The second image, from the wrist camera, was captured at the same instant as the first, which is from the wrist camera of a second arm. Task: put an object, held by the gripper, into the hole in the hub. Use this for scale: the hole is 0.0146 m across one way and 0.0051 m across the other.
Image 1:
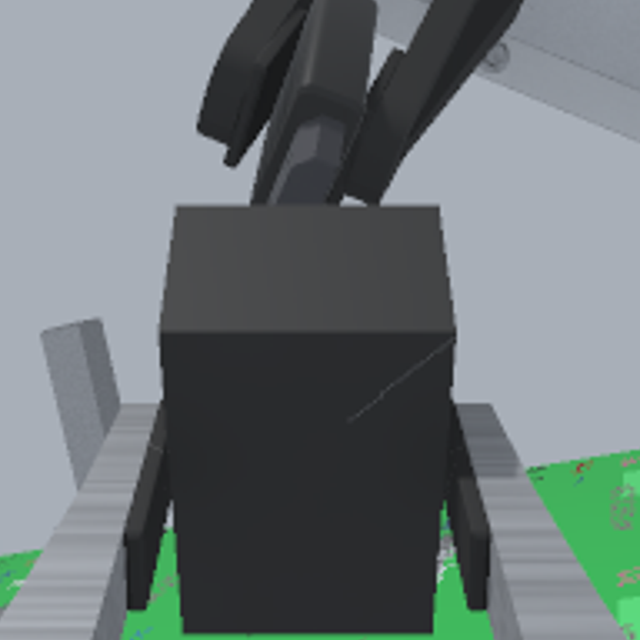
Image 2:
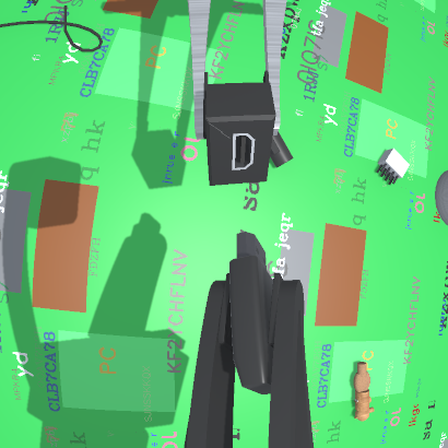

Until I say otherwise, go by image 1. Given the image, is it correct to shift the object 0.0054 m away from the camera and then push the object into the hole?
No. That move goes the wrong way. Tilt the object's rear end 5° left and 3° away from the camera, pivoting on its leading end. Twist it 21° clockwise, as seen from its rear end. Shift the object 0.0054 m towards the camera. Then slide it straight in.

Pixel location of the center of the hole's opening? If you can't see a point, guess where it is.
(293, 343)

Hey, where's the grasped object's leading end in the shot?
(295, 212)

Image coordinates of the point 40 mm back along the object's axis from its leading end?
(327, 37)

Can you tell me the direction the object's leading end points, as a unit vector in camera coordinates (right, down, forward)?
[-0.10, 0.66, -0.75]

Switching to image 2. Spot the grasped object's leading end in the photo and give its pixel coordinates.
(252, 244)

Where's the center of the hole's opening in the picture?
(243, 152)

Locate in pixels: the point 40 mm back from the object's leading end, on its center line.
(263, 387)

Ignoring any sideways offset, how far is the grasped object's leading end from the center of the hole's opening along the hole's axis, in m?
0.0310 m

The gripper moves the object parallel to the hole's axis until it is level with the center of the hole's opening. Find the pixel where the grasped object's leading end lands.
(242, 163)

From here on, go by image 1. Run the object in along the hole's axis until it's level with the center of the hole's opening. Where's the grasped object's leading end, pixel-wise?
(292, 393)

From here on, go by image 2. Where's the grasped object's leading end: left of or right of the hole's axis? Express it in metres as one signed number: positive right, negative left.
-0.0005
